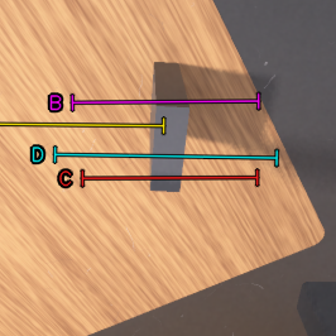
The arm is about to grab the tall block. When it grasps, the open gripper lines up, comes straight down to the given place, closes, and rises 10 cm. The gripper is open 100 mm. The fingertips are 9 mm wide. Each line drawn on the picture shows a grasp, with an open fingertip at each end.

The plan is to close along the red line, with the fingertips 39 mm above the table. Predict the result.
The fingers miss it, and close on air.
